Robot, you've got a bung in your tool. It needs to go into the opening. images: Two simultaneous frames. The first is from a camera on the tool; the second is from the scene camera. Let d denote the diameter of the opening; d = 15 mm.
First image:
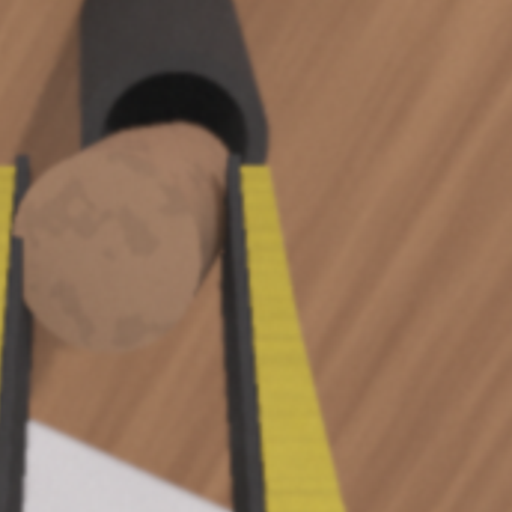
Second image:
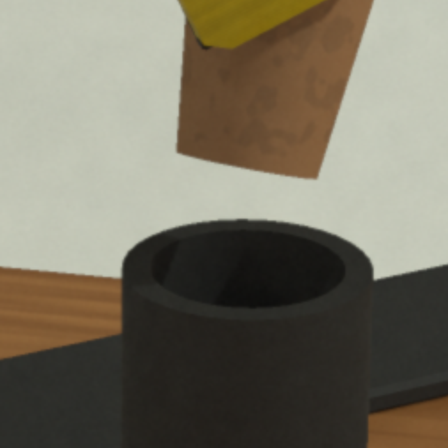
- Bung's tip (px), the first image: [180, 181]
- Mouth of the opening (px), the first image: [174, 140]
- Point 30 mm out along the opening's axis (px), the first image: [197, 297]
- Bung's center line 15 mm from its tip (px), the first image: [145, 213]
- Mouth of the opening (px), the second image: [247, 268]
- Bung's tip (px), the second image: [246, 165]
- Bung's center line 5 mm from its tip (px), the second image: [259, 100]
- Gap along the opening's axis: 8.6 mm
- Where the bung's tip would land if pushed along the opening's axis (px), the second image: [244, 268]
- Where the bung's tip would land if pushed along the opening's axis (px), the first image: [174, 143]
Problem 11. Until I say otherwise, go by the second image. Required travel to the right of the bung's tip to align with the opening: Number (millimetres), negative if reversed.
0.2
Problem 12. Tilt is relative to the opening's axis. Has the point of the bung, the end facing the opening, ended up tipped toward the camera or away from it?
Toward the camera
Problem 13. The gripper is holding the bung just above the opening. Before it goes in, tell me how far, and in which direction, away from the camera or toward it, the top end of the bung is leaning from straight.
19 degrees, away from the camera
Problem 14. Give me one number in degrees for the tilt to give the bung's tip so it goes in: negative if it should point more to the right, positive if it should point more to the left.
-10°
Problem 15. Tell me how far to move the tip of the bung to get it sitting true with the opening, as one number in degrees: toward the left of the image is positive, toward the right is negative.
-10°
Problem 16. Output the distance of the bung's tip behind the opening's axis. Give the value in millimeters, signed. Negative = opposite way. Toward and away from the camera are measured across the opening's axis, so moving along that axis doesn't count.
-0.1
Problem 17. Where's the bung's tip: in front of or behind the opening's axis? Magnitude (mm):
In front, 0.1 mm
